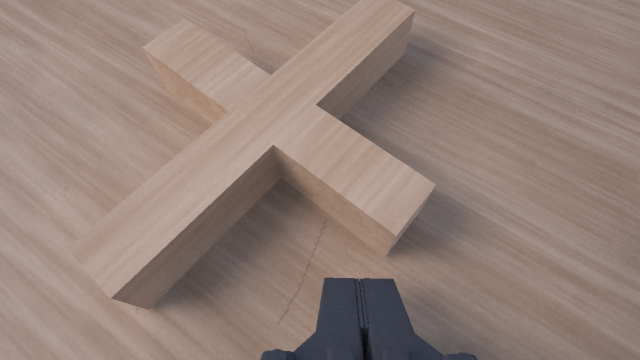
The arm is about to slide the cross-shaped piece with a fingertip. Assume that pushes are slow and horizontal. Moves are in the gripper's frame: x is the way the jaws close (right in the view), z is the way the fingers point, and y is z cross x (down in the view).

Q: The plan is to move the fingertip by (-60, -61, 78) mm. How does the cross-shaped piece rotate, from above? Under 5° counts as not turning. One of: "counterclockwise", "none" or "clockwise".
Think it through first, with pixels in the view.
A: The push goes from (357, 306) to (216, 73).
In the view, it goes mostly up.
The center of mass is at (276, 127). Projected to the push's height, it's at (277, 131).
The push's line passes left of the center of mass.
Pushing up, left of the center of mass, turns it clockwise.
Answer: clockwise

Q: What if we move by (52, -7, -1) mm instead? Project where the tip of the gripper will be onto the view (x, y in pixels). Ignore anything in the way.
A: (529, 293)

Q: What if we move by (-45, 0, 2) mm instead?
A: (218, 299)
